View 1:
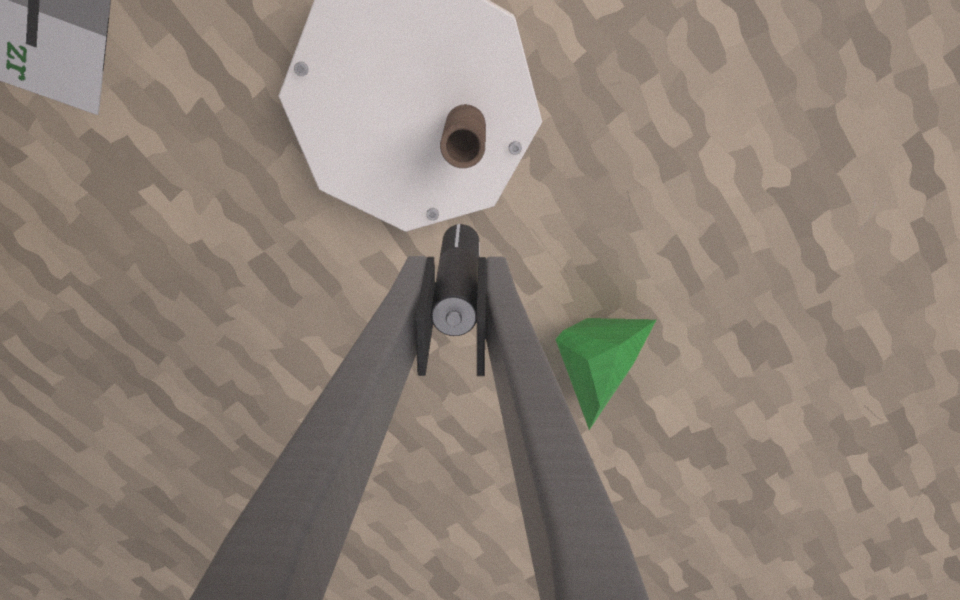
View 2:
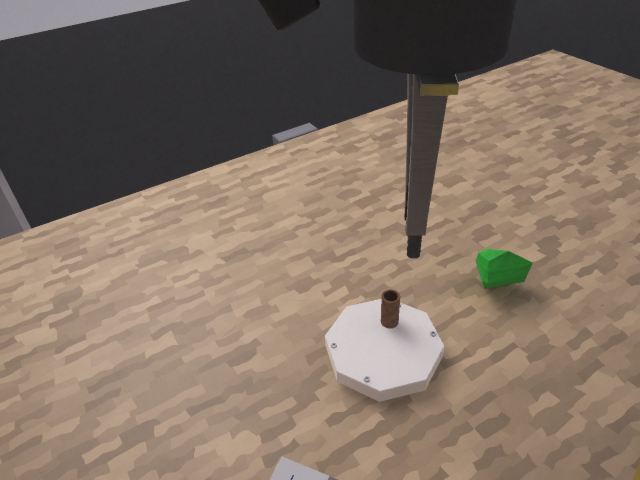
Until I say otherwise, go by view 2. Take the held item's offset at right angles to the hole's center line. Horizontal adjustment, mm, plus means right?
-15.2 mm
